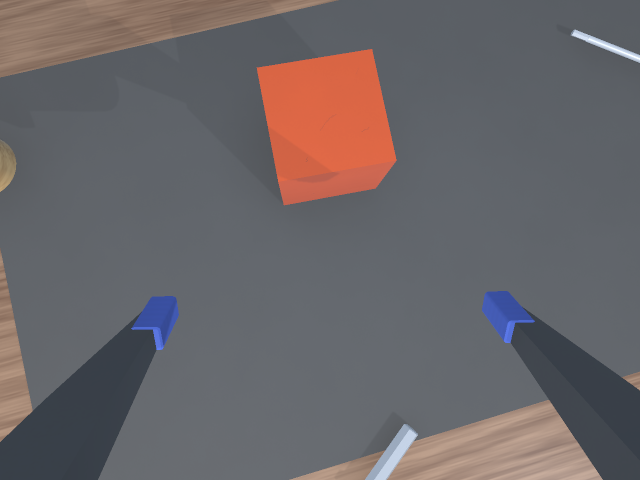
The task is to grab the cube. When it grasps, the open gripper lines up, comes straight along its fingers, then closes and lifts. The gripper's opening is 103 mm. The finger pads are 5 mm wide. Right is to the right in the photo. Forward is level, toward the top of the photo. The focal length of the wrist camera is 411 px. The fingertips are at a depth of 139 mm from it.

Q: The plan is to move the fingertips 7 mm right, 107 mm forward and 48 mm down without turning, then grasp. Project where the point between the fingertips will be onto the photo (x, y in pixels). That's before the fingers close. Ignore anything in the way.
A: (338, 74)

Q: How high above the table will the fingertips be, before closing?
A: 53 mm

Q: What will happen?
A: It's held firmly, and lifts cleanly.
